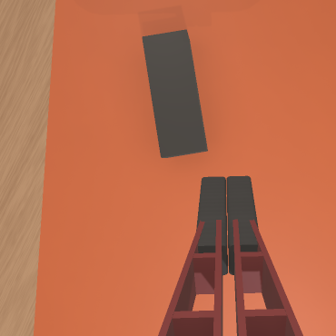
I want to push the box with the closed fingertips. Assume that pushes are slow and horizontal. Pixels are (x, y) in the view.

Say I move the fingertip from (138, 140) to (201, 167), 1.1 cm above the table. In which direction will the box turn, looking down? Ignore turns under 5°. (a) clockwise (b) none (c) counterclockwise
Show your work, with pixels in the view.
In the view, it goes mostly right.
The center of mass is at (176, 95).
The push's line passes below the center of mass.
Pushing right, below the center of mass, turns it counterclockwise.
Answer: c
